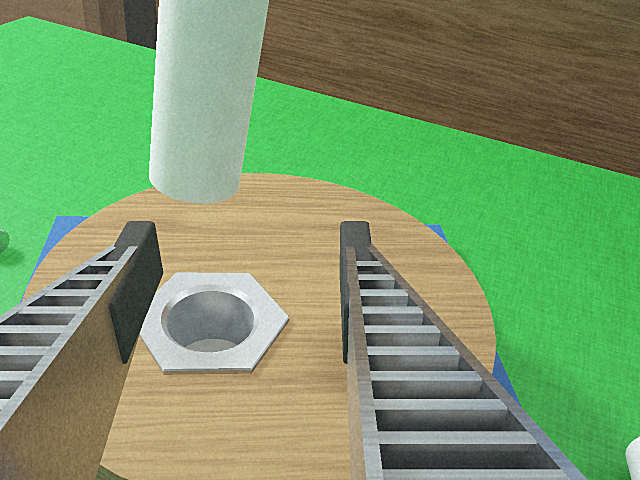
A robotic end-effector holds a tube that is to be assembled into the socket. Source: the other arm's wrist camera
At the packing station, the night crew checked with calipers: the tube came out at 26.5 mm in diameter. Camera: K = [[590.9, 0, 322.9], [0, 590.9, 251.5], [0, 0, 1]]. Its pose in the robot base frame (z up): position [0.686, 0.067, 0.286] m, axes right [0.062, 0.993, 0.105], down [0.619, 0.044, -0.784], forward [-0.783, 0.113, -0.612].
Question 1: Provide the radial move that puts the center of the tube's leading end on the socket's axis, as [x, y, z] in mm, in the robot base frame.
[18.5, 5.9, 0.0]

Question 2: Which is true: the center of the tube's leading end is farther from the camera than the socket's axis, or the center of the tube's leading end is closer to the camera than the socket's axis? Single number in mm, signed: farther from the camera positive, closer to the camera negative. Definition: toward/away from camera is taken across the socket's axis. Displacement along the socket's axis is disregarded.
19

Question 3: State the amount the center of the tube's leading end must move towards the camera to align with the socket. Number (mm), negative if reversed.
19

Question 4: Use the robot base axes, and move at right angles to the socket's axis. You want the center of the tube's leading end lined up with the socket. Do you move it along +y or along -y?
+y

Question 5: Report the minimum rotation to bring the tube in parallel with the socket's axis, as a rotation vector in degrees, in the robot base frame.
[7, 1, 0]

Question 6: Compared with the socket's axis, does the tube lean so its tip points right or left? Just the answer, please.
left

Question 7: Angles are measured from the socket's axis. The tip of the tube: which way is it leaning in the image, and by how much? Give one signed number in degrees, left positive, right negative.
7°

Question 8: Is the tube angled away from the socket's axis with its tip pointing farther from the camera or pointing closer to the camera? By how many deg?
1° closer
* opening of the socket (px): (210,316)
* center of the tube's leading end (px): (194,178)
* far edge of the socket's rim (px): (209,287)
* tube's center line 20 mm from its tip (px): (201,117)
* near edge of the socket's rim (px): (212,348)
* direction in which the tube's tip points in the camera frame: [-0.22, 0.79, 0.57]

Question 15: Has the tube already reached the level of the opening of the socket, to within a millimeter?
no
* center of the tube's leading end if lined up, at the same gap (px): (209,215)
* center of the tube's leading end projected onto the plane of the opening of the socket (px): (198,277)
